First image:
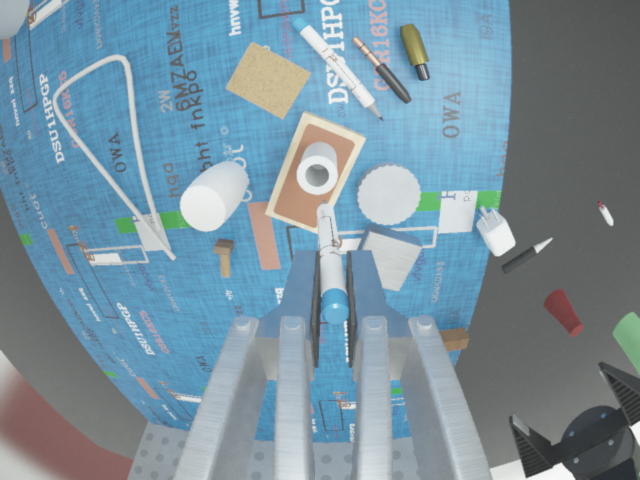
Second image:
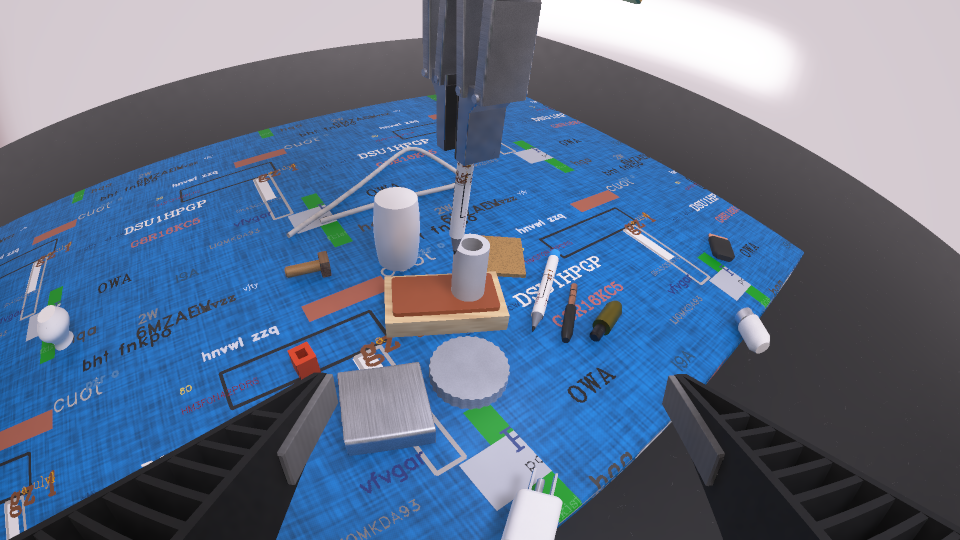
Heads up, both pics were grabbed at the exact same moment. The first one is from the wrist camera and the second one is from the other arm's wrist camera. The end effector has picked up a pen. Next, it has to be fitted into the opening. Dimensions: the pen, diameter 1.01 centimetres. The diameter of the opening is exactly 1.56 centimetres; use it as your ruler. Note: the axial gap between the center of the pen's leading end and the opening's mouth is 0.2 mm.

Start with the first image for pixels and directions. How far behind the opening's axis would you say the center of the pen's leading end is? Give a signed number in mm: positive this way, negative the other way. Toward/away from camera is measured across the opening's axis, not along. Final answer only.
17

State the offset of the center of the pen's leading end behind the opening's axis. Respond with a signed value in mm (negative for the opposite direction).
17

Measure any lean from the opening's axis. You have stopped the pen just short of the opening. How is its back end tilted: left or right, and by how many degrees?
Right, 4°

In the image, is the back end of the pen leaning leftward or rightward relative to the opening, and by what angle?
Rightward, 4°

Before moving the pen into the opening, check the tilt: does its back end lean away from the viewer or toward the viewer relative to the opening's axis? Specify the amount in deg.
Toward, 1 degree
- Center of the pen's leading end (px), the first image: (324, 200)
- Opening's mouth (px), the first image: (317, 175)
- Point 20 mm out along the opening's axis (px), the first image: (315, 186)
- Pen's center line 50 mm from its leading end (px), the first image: (328, 237)
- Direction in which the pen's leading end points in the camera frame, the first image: [-0.05, -0.50, 0.86]
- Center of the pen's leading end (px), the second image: (454, 254)
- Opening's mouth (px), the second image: (472, 244)
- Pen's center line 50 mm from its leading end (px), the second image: (461, 193)
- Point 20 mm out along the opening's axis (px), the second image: (474, 221)
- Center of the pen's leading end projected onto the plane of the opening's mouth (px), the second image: (454, 254)
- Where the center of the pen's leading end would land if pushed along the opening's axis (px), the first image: (324, 200)
